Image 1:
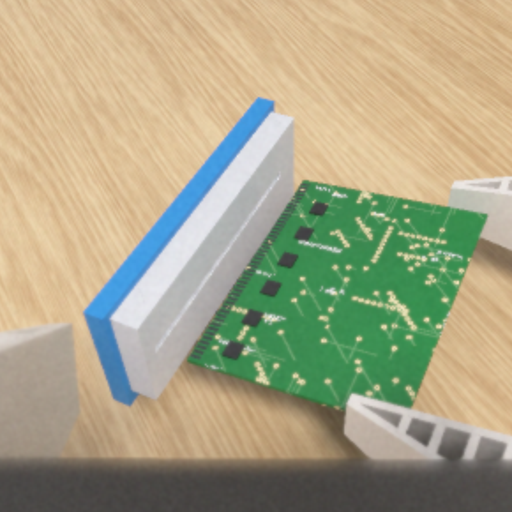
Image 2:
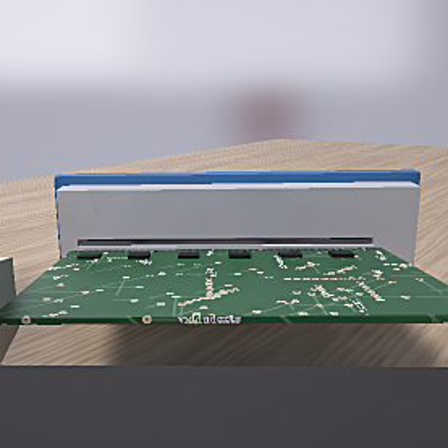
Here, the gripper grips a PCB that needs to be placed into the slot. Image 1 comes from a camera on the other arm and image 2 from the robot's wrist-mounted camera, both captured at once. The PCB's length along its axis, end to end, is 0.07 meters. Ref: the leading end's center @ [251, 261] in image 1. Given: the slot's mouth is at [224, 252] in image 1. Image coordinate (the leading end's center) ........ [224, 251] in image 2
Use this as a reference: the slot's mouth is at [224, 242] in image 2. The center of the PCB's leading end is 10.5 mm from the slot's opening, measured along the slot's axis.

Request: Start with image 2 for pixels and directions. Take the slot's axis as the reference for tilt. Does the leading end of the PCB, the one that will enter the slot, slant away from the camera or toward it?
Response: away
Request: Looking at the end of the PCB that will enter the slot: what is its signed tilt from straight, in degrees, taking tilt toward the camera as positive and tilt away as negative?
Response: -5°
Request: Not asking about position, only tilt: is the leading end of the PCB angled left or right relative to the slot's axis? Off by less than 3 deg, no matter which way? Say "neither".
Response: neither
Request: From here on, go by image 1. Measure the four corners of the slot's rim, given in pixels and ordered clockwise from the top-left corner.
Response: [278, 174], [278, 178], [159, 346], [159, 342]
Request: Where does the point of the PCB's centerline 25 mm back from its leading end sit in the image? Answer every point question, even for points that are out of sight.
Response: [317, 278]
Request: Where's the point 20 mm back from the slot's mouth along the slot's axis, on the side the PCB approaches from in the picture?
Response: [275, 269]
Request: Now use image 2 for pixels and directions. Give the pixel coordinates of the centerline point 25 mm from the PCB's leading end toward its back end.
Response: [228, 268]
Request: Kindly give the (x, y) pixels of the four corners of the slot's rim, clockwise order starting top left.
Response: [84, 240], [366, 238], [366, 244], [84, 245]
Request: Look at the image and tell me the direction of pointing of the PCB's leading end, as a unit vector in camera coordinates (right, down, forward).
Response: [0.03, -0.18, 0.98]
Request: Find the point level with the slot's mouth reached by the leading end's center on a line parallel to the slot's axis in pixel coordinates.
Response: [223, 242]
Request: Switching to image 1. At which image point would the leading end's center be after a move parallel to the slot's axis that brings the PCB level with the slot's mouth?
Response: [224, 253]
